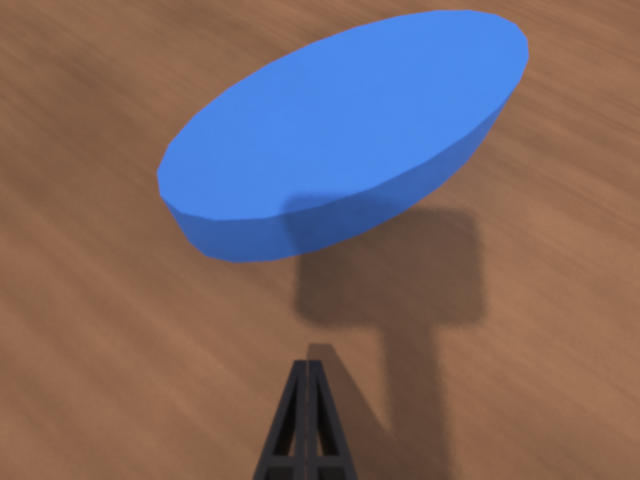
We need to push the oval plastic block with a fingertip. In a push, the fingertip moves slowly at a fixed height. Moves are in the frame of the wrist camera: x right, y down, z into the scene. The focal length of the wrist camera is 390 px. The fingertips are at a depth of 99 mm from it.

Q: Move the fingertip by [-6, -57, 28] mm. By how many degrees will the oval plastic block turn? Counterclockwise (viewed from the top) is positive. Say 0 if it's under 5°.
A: -15

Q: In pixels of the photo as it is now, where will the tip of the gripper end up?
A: [293, 174]

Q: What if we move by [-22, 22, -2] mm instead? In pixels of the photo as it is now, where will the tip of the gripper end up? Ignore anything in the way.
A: [218, 475]
